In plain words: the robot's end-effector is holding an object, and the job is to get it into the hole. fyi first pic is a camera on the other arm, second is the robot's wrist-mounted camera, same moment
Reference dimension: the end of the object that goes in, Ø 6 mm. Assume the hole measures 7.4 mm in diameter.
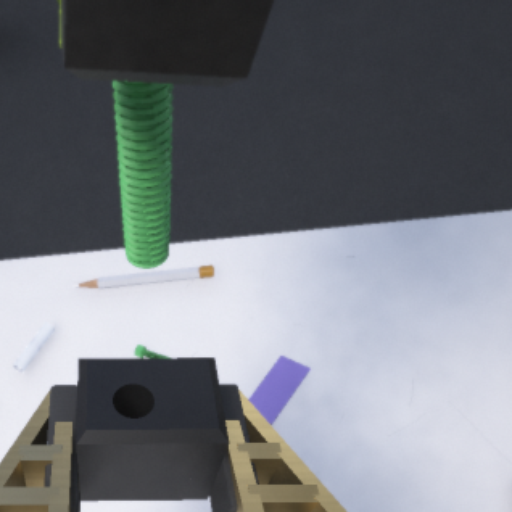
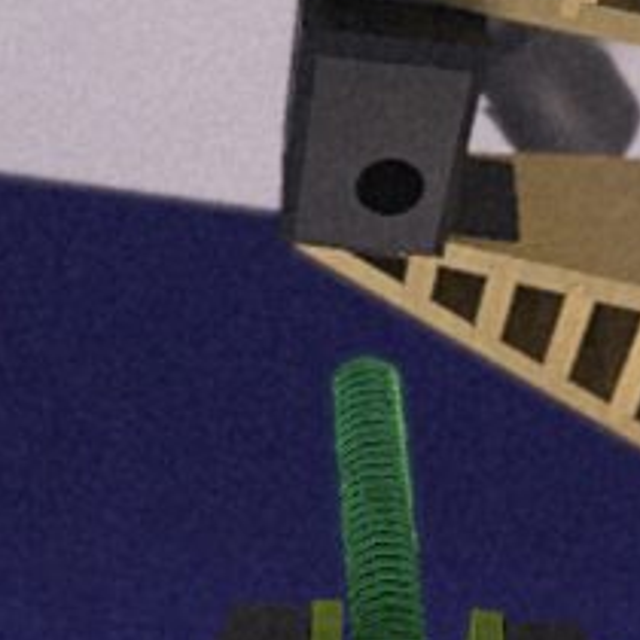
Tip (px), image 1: (147, 254)
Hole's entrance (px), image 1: (133, 400)
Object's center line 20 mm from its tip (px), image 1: (143, 109)
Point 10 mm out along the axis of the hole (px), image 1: (136, 365)
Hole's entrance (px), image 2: (389, 187)
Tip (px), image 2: (364, 377)
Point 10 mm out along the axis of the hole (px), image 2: (392, 246)
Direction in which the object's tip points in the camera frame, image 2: [-0.05, -0.79, 0.61]
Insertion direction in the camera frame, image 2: [0.01, -0.73, 0.68]
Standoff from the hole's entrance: 30.1 mm
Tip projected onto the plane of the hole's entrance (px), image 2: (359, 180)
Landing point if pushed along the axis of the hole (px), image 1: (136, 385)
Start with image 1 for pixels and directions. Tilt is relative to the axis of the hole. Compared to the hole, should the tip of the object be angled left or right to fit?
Left.
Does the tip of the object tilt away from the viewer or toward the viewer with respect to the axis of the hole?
Away
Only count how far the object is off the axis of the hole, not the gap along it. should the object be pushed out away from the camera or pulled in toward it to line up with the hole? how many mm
pulled in toward the camera, 3.3 mm
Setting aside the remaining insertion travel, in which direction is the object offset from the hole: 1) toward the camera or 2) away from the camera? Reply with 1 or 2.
2
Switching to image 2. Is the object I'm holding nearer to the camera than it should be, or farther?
It's nearer than it should be.
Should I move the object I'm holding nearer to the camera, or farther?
I should move it farther.
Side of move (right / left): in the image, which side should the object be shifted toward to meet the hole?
Right
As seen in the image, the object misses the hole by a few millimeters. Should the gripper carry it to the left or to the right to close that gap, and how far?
To the right, 3.1 mm
